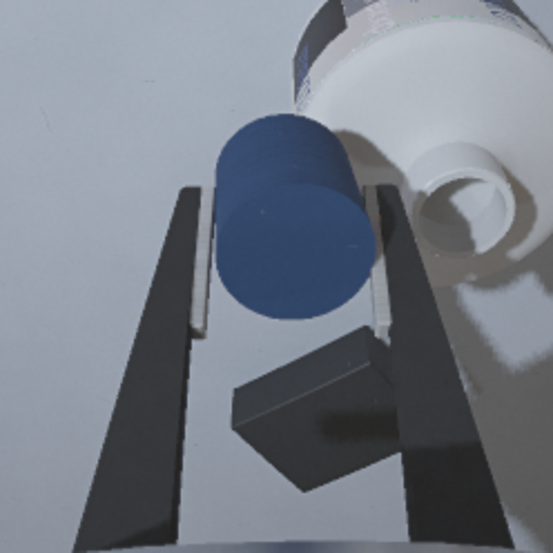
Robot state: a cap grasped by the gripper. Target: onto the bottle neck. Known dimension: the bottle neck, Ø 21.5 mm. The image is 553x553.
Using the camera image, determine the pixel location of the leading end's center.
x=282, y=175
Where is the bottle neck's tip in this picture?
x=463, y=216
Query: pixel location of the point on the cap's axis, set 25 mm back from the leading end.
x=294, y=244
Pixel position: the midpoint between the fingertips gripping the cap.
x=289, y=192
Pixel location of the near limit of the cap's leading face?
x=268, y=115
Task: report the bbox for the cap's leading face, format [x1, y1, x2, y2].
[215, 113, 349, 234]
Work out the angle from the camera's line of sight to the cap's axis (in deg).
27°
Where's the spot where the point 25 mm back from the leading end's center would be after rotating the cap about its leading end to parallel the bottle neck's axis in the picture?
x=282, y=254
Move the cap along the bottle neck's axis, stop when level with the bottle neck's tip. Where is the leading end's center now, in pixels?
x=282, y=172
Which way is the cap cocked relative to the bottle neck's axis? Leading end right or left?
left
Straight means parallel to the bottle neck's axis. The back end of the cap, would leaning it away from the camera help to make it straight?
Yes
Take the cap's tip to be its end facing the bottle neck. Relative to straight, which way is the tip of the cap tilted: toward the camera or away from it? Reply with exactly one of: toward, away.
away
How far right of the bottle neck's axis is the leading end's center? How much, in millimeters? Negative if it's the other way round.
-32.3
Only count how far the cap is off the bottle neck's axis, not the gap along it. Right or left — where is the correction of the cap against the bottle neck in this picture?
Right
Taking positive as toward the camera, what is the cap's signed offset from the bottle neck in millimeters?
+17.4 mm
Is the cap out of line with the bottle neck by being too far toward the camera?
Yes
